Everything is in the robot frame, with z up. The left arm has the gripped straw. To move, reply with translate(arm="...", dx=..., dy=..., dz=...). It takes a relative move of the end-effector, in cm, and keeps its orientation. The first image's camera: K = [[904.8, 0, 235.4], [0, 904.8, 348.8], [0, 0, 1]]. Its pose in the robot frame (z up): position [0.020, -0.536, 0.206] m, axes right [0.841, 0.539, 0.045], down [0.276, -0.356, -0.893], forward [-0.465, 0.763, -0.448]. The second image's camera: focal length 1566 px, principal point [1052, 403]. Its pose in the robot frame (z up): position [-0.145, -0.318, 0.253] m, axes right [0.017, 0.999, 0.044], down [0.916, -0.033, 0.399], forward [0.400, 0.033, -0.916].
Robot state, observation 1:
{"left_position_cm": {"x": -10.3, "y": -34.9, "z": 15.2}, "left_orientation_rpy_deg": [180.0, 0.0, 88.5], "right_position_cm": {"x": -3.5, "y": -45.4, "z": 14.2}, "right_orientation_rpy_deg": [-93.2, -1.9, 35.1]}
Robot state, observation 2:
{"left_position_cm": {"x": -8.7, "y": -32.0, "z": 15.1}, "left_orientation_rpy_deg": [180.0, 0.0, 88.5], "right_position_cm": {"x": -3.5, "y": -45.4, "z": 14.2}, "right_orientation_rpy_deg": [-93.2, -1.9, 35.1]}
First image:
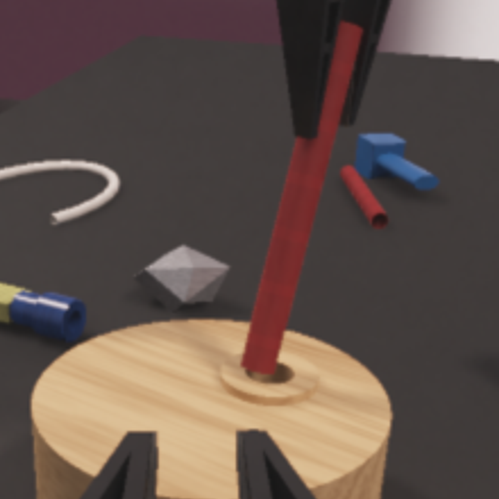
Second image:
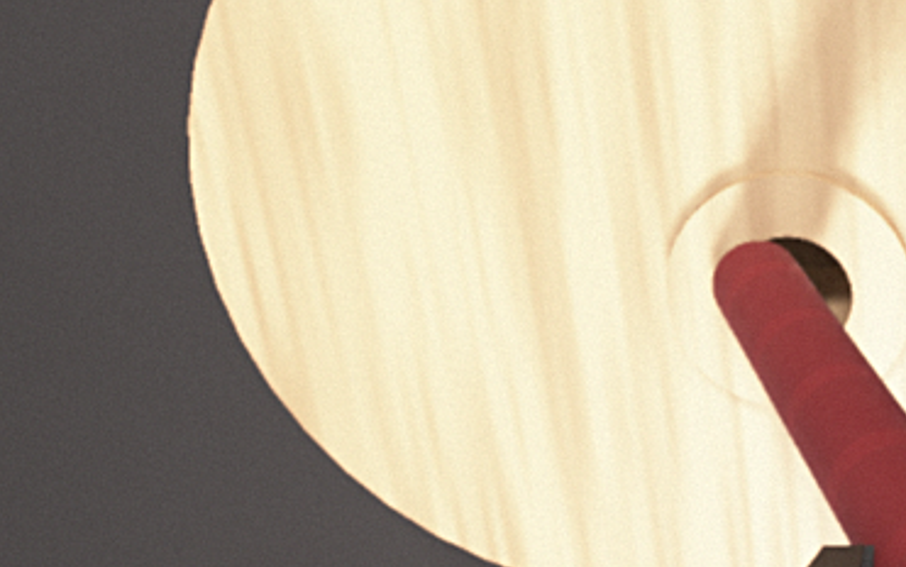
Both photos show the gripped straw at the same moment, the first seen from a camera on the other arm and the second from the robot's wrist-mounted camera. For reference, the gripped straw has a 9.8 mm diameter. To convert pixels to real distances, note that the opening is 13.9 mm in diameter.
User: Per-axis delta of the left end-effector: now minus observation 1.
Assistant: {"x": 1.6, "y": 2.9, "z": -0.1}
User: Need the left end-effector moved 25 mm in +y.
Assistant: translate(arm="left", dx=0.0, dy=2.5, dz=0.0)
